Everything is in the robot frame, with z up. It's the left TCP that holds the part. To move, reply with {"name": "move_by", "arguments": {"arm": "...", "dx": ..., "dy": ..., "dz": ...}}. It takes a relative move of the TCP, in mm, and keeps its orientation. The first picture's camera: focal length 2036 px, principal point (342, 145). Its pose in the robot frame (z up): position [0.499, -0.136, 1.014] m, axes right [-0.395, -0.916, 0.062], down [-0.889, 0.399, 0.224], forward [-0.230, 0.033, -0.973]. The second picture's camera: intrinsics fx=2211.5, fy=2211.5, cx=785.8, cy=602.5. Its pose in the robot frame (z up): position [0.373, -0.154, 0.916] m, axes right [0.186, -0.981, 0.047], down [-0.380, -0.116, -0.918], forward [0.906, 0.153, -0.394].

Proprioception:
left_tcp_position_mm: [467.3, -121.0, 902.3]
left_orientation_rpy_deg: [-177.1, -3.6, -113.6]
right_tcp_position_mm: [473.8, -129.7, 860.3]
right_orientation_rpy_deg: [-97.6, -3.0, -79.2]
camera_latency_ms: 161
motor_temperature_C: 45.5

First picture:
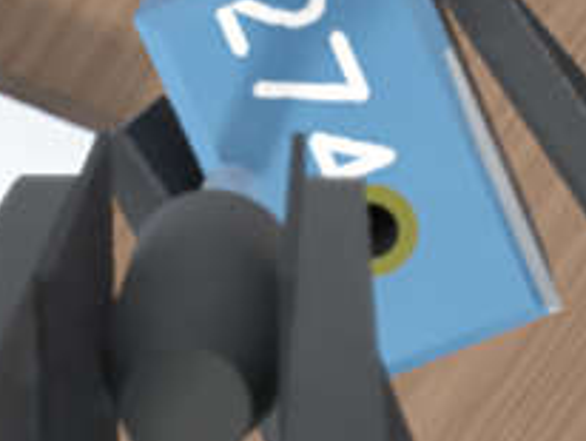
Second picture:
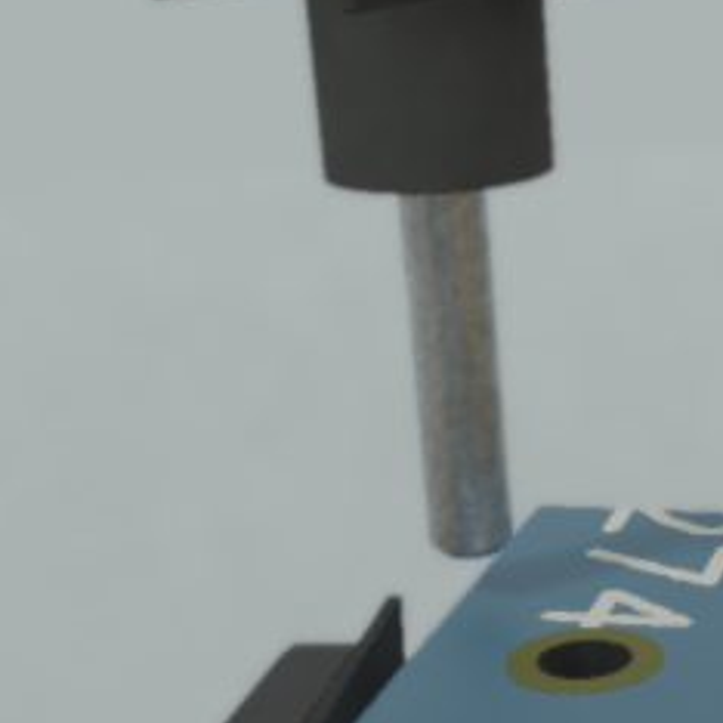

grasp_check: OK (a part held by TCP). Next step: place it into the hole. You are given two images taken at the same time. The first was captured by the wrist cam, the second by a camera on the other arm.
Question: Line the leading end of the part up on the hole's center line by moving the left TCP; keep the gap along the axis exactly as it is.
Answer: {"name": "move_by", "arguments": {"arm": "left", "dx": -7.2, "dy": -7.4, "dz": 0.5}}
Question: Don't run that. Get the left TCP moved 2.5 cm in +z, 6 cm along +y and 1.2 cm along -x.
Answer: {"name": "move_by", "arguments": {"arm": "left", "dx": -12.0, "dy": 60.0, "dz": 25.0}}
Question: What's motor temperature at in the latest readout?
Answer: 45.5 C
